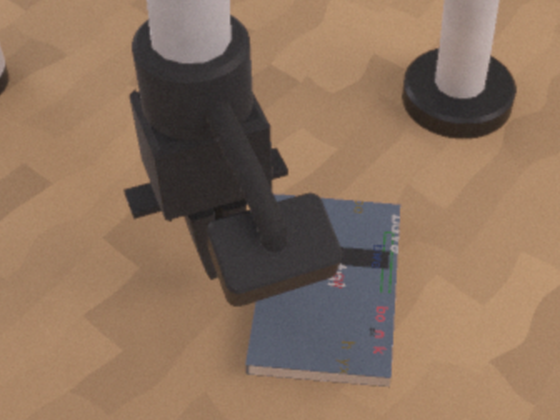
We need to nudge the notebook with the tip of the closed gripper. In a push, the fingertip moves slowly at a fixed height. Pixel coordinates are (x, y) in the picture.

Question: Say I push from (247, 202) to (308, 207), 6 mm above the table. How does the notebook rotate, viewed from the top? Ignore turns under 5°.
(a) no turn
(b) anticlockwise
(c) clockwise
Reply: c
